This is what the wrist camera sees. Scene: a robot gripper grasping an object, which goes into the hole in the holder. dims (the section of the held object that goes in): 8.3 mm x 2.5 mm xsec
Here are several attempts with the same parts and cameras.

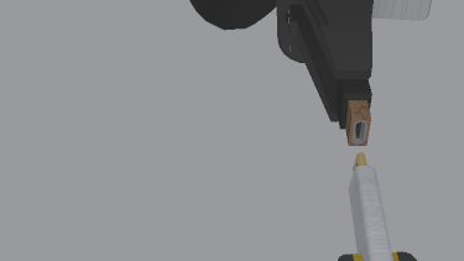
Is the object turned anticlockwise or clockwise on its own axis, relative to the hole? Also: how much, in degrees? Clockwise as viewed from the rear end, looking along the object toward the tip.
Clockwise, 6°
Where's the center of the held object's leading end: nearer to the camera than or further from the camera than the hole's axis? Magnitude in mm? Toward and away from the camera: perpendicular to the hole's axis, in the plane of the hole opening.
Further, 7.5 mm
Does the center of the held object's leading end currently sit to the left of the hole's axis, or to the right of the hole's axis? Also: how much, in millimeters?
Left, 1.9 mm
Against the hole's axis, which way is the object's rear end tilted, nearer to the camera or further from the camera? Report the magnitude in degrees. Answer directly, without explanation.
0°
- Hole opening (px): (359, 132)
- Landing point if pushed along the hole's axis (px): (356, 150)

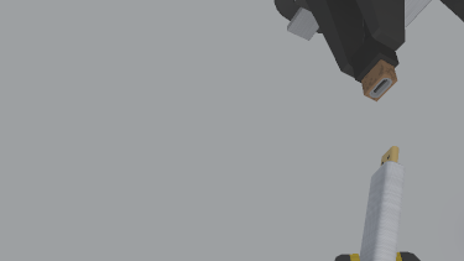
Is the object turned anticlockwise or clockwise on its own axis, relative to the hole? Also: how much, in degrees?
Anticlockwise, 12°
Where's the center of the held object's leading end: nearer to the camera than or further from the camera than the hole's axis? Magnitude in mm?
Nearer, 0.5 mm
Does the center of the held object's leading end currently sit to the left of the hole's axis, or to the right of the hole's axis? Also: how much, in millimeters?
Left, 1.3 mm
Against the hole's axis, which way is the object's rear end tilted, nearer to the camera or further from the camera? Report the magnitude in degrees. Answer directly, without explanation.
Further, 3°
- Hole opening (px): (380, 87)
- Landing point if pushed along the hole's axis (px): (376, 87)

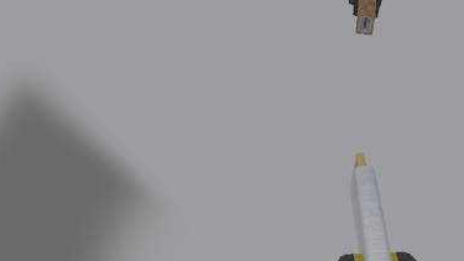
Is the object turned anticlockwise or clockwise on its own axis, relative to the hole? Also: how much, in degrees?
Clockwise, 3°
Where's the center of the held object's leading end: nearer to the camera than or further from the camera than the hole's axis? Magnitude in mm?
Further, 6.1 mm
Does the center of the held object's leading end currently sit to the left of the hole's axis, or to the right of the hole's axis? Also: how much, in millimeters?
Right, 1.7 mm
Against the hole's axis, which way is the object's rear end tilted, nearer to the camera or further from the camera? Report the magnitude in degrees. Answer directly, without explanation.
Nearer, 24°
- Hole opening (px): (365, 24)
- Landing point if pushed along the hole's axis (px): (369, 35)

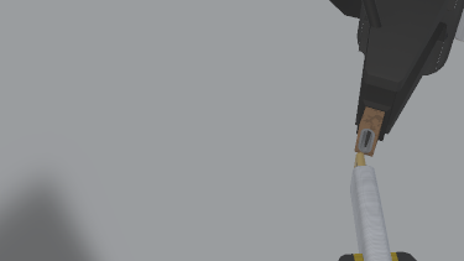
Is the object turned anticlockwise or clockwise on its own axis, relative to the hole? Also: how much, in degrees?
Anticlockwise, 2°
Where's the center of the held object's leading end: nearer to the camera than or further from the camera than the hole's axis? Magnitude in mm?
Further, 8.8 mm
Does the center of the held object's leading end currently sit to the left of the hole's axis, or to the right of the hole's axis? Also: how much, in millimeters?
Left, 0.2 mm
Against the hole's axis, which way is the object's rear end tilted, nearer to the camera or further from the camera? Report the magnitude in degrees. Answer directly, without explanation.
Nearer, 4°
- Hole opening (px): (366, 140)
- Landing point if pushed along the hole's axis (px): (359, 159)

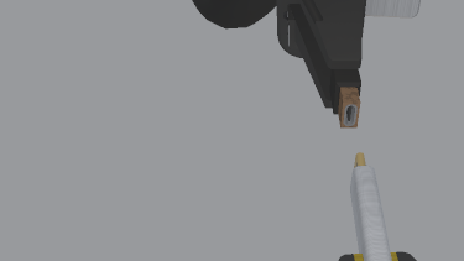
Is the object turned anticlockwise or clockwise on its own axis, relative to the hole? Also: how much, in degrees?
0°
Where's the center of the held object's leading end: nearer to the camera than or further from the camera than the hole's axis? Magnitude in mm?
0.0 mm
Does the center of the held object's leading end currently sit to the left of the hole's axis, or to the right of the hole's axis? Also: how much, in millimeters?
0.0 mm
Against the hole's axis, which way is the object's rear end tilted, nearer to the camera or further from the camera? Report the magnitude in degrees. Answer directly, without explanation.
0°
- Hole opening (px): (350, 115)
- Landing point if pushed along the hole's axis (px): (350, 115)
